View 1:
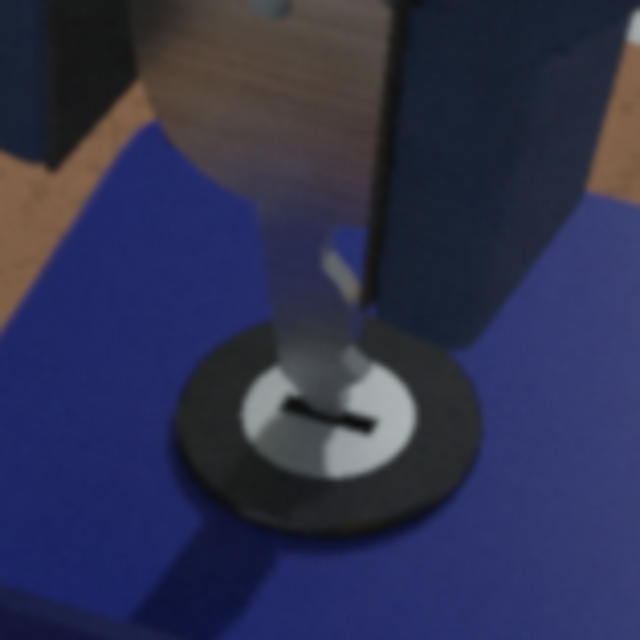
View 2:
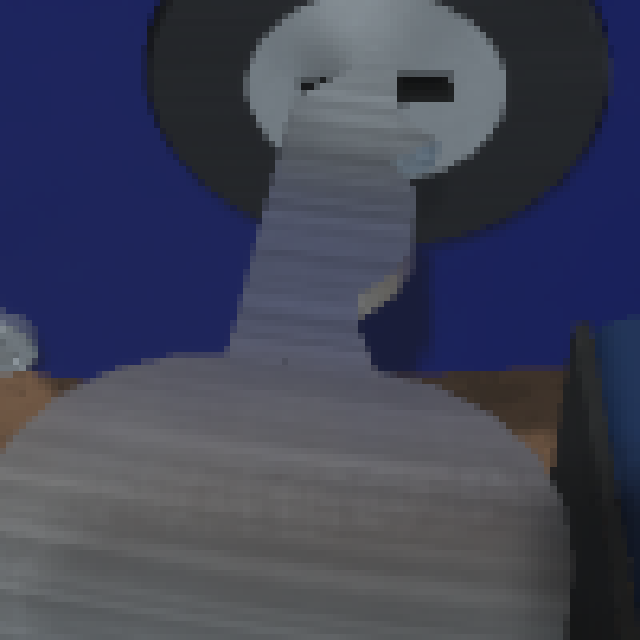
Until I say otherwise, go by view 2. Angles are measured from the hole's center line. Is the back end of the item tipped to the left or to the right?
left
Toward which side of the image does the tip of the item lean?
Right
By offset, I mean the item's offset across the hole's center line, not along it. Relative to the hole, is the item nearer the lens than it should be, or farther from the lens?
Nearer
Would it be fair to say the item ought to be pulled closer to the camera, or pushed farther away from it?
pushed
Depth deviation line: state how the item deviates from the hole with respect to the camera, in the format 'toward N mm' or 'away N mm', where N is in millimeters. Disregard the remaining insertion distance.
toward 1 mm
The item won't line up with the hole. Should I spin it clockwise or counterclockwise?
Spin it 7° counterclockwise.
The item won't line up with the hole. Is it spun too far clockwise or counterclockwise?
It's spun 7° too far clockwise.
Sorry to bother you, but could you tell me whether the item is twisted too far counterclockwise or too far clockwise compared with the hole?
Clockwise
